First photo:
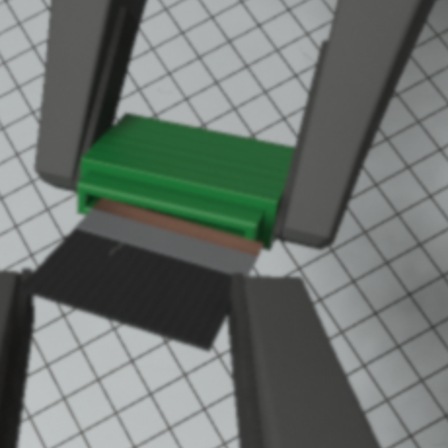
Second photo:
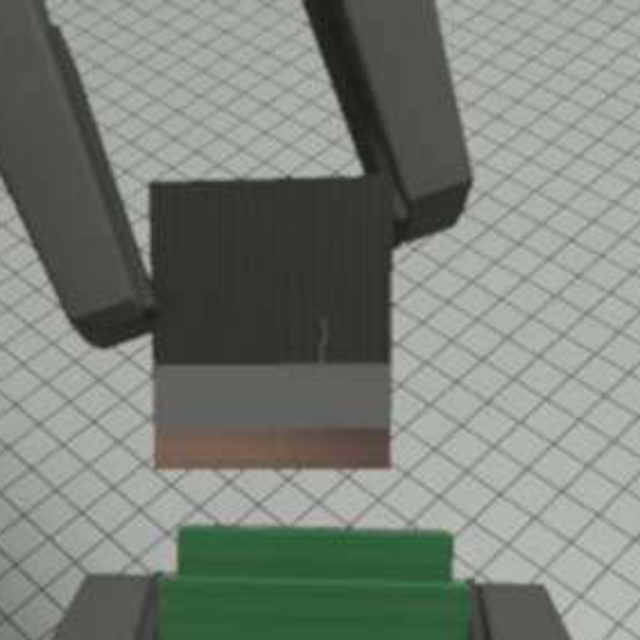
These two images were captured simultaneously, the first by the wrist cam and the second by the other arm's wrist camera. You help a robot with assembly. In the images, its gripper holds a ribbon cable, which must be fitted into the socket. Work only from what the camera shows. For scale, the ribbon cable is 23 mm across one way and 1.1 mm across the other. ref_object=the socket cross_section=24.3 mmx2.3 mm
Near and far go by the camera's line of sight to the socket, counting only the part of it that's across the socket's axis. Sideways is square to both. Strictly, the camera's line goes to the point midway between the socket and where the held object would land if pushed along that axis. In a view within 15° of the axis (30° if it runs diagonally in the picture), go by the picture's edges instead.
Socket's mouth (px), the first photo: x=162, y=219
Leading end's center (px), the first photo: x=180, y=223
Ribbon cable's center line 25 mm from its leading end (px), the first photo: x=118, y=309
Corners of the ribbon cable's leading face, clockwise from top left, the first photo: x=102, y=197, x=263, y=243, x=261, y=250, x=101, y=204
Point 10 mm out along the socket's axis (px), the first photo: x=138, y=253
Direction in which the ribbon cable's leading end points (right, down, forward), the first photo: [0.35, -0.42, 0.84]
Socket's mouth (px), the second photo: x=315, y=527
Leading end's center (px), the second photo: x=272, y=469
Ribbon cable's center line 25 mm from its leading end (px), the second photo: x=269, y=202
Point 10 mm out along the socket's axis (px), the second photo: x=317, y=427
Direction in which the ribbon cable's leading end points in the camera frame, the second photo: [0.01, 0.99, 0.15]
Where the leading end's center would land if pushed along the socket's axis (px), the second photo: x=270, y=528
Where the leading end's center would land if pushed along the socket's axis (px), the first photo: x=193, y=205
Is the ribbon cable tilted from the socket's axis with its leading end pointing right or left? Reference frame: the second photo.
Right
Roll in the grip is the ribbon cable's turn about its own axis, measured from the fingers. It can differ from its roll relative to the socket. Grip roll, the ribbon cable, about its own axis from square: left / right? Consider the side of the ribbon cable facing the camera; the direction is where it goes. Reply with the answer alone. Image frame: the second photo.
Left
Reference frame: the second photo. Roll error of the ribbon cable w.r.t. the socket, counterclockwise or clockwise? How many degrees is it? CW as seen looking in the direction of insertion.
Clockwise, 4°
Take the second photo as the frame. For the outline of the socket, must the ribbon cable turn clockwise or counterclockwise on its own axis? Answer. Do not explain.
Counterclockwise
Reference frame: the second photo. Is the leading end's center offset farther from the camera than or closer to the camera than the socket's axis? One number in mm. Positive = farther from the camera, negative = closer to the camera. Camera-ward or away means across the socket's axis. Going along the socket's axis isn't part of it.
-3.4
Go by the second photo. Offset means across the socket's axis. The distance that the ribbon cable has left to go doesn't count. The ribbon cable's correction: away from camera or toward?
Away from the camera.
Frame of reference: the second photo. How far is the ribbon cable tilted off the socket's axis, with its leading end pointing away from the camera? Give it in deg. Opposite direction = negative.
+5
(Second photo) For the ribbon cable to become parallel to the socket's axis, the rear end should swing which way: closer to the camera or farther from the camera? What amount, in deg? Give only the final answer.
Farther, 5°
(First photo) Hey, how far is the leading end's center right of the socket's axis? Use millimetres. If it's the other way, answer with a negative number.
+2.4
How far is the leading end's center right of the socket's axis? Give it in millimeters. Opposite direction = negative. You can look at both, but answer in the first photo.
+2.4
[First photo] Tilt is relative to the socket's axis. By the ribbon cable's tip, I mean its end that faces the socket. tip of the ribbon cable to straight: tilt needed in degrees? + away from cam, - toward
-5°
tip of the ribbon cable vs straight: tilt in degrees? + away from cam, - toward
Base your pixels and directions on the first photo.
+5°
